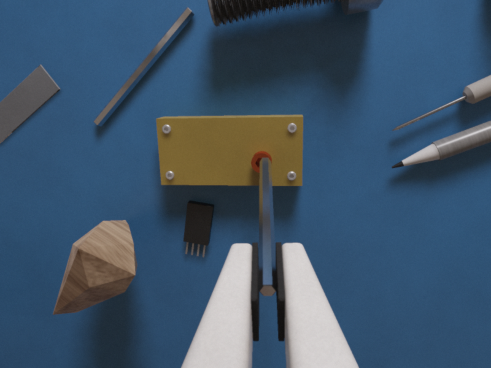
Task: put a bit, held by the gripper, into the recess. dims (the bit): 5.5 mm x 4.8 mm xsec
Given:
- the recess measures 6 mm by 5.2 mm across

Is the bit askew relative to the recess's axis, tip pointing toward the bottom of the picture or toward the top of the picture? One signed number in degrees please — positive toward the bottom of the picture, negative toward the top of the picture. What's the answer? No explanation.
-17
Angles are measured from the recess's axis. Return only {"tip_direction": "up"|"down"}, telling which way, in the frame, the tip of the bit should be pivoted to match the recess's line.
{"tip_direction": "down"}
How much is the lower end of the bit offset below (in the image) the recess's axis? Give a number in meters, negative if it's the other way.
-0.0026
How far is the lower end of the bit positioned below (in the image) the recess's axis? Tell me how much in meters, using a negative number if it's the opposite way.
-0.0026
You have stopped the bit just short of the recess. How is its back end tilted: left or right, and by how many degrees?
Right, 4°
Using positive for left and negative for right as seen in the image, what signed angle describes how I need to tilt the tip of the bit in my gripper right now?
-4°
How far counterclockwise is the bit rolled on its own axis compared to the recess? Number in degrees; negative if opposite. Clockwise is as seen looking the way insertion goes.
0
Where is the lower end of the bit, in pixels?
(265, 161)
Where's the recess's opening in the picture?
(261, 163)
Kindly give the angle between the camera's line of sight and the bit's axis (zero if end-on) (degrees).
28
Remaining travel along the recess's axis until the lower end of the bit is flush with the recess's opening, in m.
Unclear when looking along the axis: roughly 0.0020 to 0.0220 m. A look from the side would help.
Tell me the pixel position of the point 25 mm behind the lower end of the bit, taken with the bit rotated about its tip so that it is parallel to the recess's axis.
(261, 173)
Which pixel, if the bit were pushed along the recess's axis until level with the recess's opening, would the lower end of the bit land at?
(266, 158)
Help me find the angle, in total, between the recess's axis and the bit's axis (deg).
18
